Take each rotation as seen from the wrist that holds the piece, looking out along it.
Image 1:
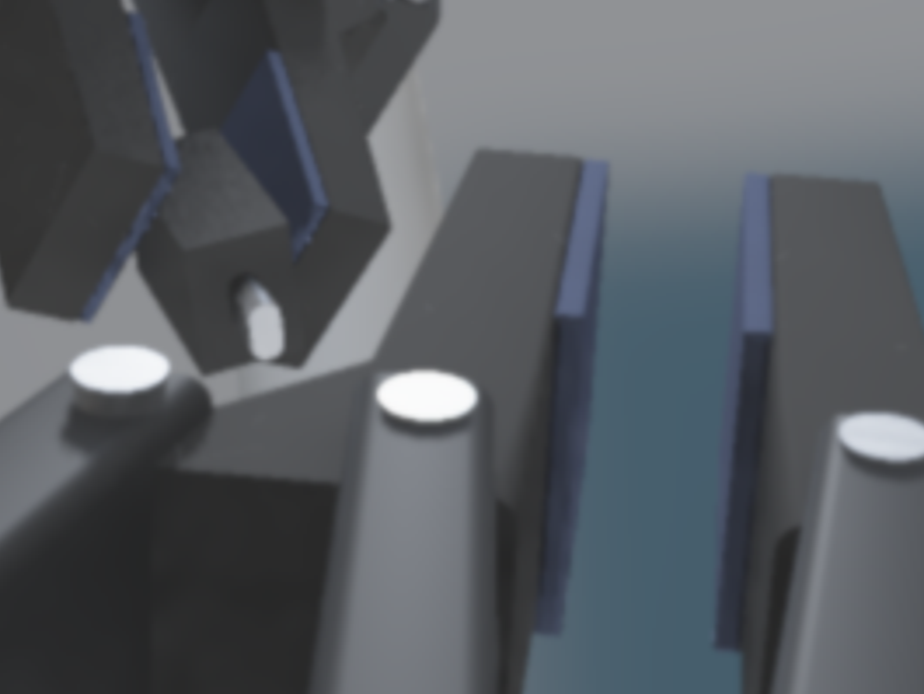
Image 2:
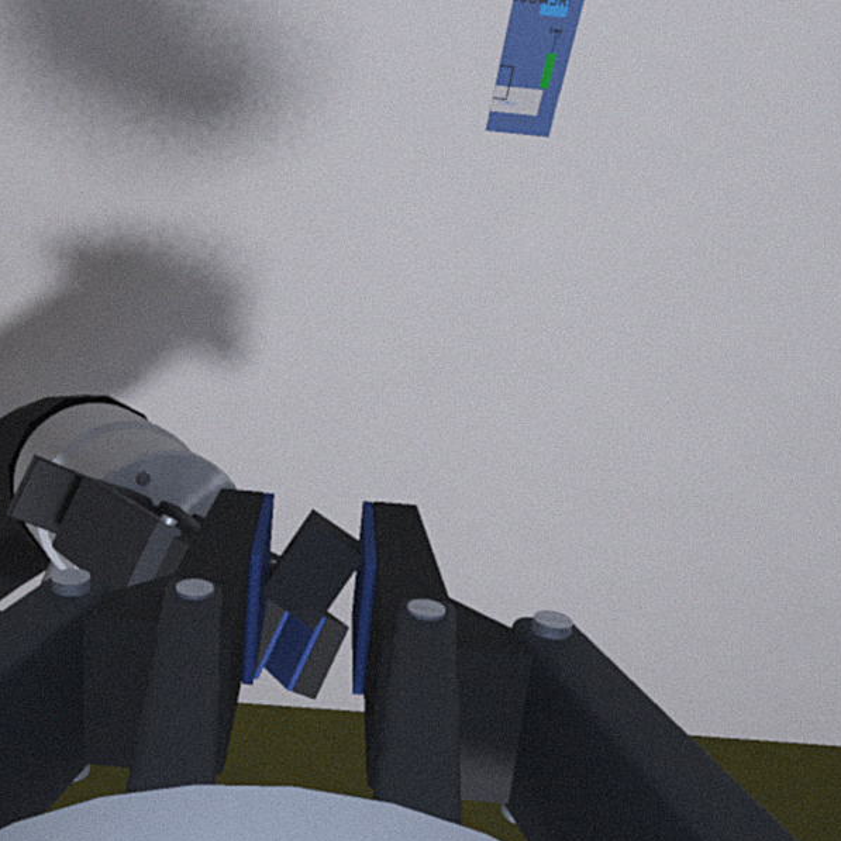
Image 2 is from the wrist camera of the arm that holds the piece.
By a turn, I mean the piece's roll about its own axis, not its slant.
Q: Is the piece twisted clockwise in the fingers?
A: yes

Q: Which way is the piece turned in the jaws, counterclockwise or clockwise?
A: clockwise
